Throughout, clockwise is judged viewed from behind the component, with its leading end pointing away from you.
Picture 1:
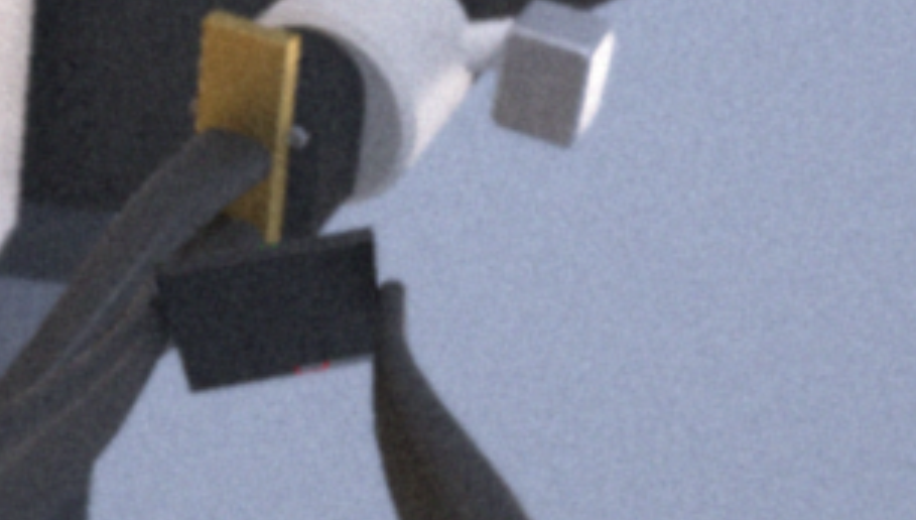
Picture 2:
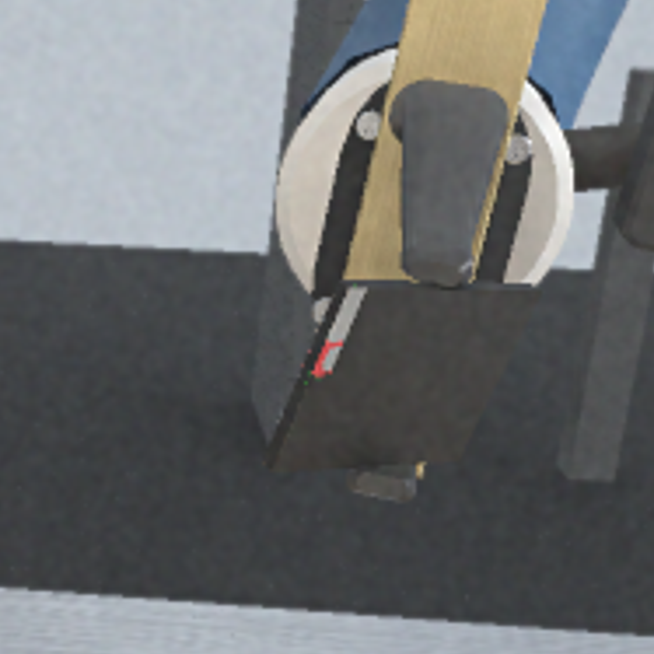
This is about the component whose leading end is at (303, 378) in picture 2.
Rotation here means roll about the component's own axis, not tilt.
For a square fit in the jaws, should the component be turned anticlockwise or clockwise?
Clockwise
